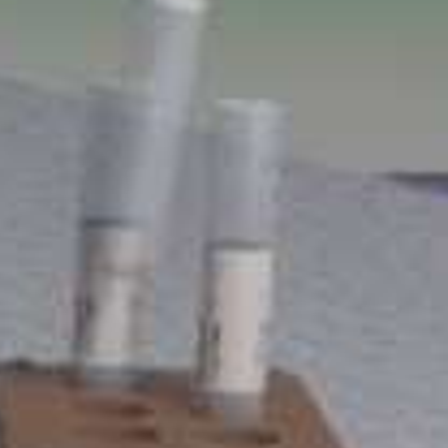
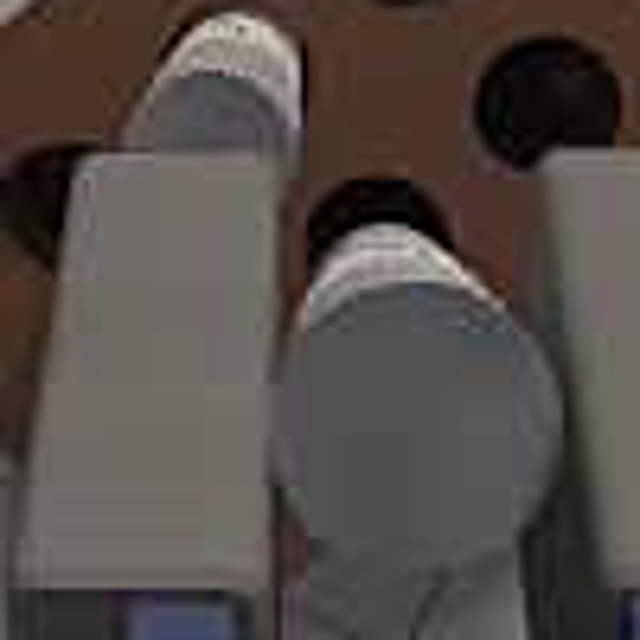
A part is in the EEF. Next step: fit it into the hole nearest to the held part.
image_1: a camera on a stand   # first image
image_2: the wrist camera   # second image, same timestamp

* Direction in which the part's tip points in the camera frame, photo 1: [-0.20, 0.96, 0.18]
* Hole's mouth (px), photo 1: (111, 409)
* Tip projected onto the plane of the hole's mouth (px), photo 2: (377, 247)
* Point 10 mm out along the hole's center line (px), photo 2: (379, 268)
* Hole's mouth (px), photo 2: (376, 248)
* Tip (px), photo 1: (118, 278)
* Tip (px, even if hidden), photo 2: (384, 295)
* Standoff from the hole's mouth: 22.7 mm
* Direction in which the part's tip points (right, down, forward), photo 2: [0.02, 0.09, 1.00]
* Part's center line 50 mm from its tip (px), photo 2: (395, 341)
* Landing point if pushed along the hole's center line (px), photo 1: (111, 409)
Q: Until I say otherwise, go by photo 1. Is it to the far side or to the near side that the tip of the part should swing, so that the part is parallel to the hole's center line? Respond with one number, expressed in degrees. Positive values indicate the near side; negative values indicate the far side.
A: 4
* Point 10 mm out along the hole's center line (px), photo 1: (114, 351)
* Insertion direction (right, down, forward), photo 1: [-0.07, 0.99, 0.14]
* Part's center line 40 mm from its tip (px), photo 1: (161, 49)
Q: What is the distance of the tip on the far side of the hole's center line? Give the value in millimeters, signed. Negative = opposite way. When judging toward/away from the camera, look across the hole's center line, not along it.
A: -0.1
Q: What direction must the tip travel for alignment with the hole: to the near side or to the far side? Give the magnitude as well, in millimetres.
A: Far side, 0.1 mm
